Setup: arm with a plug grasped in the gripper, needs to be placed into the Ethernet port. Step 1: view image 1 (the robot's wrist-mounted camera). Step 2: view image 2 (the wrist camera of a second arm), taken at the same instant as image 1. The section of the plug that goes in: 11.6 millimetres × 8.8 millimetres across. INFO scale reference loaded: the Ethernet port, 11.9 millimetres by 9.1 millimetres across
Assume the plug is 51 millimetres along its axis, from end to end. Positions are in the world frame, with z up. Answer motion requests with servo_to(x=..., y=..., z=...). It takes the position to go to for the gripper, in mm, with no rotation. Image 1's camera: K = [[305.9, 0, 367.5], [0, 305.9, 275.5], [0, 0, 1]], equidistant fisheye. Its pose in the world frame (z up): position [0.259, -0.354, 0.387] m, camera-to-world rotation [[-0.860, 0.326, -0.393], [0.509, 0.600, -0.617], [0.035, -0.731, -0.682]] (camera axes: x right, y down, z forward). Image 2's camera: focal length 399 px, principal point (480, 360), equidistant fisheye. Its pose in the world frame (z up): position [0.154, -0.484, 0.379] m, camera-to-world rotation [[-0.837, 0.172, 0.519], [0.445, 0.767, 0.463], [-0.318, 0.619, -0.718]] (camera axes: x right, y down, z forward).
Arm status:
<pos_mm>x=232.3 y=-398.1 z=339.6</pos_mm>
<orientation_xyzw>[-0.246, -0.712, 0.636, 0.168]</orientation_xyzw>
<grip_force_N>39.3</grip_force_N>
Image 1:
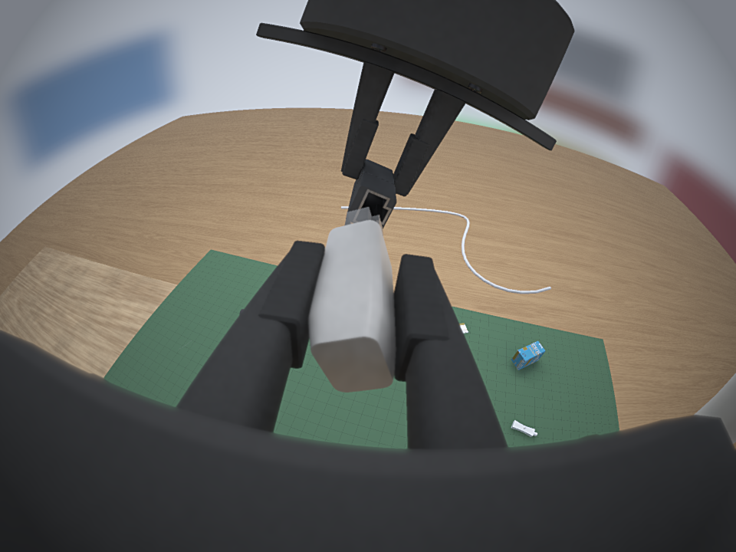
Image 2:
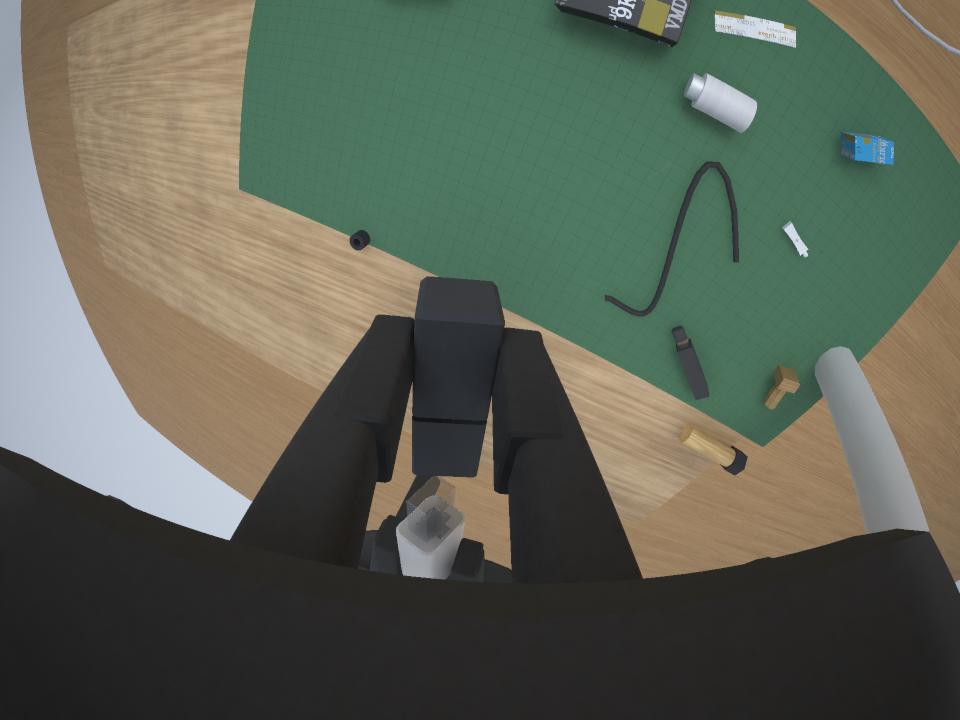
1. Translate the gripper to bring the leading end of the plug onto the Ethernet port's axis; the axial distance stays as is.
servo_to(x=230.7, y=-396.9, z=338.0)
